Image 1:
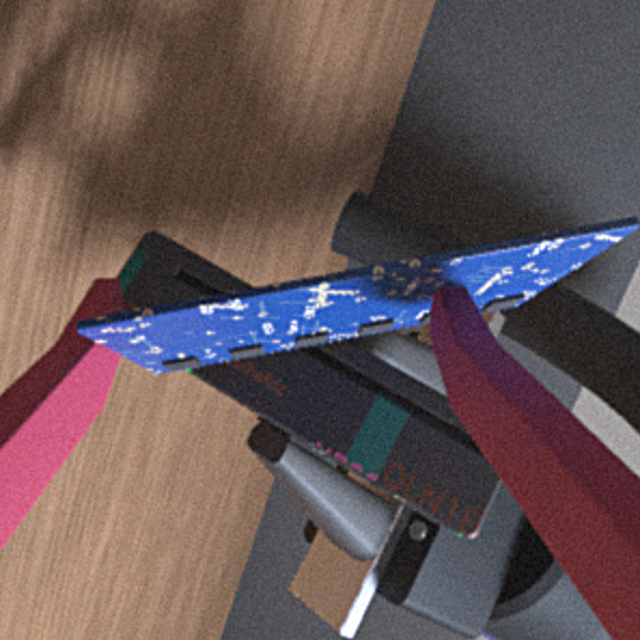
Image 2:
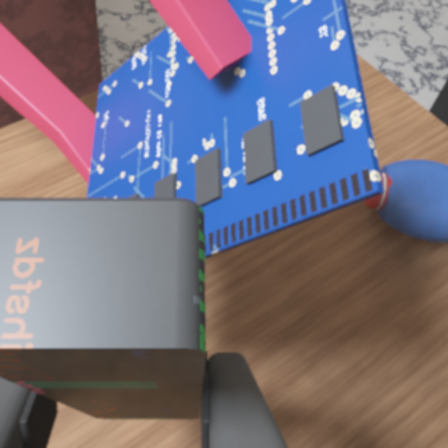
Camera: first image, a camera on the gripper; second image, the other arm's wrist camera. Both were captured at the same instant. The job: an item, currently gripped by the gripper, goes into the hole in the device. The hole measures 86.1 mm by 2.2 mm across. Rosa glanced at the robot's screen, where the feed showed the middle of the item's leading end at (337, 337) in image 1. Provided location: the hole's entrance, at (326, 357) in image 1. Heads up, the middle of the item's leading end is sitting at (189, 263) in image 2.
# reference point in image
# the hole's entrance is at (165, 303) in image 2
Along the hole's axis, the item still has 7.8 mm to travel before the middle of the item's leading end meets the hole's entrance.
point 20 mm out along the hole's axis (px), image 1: (330, 346)
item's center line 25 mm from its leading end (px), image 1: (343, 319)
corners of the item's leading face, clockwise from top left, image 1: (165, 366), (505, 302), (506, 308), (166, 373)
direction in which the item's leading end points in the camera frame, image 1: [0.02, 0.32, 0.95]
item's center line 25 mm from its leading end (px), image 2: (189, 151)
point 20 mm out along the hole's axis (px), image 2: (168, 205)
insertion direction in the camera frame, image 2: [0.00, 0.86, -0.52]
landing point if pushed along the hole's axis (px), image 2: (189, 303)
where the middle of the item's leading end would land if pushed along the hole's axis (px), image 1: (335, 341)
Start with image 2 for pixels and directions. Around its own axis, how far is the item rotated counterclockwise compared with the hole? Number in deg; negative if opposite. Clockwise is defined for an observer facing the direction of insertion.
40.5
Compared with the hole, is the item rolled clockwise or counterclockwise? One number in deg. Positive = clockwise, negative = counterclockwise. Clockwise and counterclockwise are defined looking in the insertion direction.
-40.5
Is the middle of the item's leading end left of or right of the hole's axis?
right
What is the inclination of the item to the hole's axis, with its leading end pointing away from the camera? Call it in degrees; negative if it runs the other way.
0.0
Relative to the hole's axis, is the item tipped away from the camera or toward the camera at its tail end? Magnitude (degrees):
0.0°
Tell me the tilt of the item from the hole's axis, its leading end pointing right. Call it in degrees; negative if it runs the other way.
0.0
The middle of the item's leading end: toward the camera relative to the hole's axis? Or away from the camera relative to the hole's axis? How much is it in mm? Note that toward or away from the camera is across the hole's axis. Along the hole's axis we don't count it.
0 mm
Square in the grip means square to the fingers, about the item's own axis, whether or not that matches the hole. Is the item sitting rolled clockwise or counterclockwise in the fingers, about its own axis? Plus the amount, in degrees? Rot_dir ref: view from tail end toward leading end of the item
10.2° counterclockwise
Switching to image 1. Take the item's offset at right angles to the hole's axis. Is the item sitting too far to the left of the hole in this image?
No
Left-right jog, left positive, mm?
2 mm
